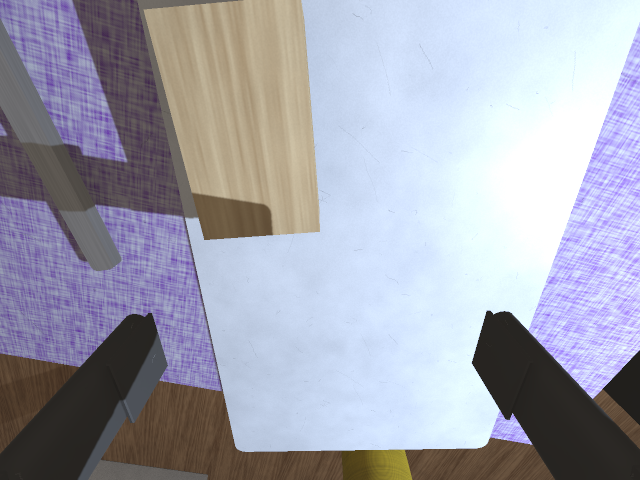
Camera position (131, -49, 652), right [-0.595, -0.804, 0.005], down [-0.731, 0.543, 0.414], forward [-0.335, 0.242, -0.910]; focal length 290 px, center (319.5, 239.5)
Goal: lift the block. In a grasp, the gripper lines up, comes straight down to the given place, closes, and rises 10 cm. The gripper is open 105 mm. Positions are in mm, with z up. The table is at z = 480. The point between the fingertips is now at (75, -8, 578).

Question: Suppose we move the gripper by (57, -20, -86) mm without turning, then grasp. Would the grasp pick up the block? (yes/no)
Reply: yes

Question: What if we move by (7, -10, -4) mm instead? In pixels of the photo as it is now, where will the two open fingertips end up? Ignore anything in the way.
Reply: (170, 305) and (492, 303)

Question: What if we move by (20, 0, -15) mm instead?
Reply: (137, 275) and (434, 273)
